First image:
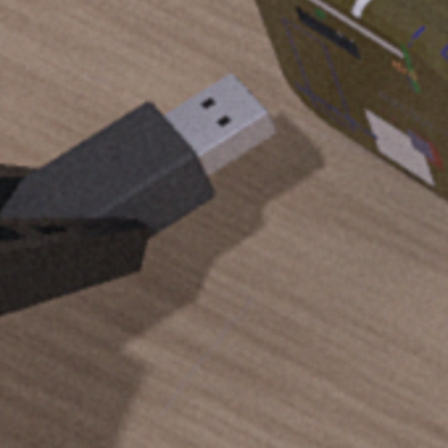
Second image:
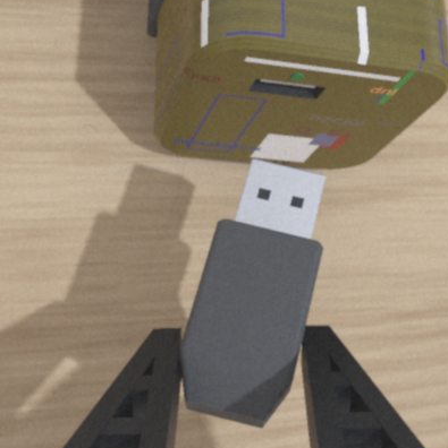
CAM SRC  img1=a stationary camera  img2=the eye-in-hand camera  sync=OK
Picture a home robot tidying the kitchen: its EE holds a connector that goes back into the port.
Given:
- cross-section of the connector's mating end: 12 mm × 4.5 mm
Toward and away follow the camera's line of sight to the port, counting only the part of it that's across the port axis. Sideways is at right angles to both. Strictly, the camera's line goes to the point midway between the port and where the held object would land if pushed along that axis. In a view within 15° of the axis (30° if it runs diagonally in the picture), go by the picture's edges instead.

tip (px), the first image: [255, 101]
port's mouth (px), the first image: [327, 32]
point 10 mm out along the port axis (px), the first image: [282, 80]
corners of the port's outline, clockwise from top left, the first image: [294, 4], [355, 43], [361, 61], [300, 22]
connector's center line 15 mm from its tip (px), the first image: [165, 158]
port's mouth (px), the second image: [287, 89]
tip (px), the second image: [288, 172]
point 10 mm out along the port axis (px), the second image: [288, 144]
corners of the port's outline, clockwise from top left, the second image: [255, 78], [326, 87], [316, 99], [247, 91]
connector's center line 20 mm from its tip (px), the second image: [257, 289]
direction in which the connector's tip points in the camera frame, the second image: [0.23, -0.85, 0.48]
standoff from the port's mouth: 15.2 mm
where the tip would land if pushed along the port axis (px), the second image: [285, 87]
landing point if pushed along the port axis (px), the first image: [324, 28]
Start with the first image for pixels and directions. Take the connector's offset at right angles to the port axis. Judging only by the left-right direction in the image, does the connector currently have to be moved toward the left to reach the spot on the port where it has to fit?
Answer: No
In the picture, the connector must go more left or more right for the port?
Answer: More right
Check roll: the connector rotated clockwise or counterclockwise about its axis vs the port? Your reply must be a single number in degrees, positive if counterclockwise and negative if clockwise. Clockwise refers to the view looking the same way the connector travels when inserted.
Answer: 16
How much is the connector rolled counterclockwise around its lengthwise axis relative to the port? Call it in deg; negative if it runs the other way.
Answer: 16
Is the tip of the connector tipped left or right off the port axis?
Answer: right
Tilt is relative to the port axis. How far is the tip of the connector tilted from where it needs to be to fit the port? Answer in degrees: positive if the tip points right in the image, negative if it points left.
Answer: +14°
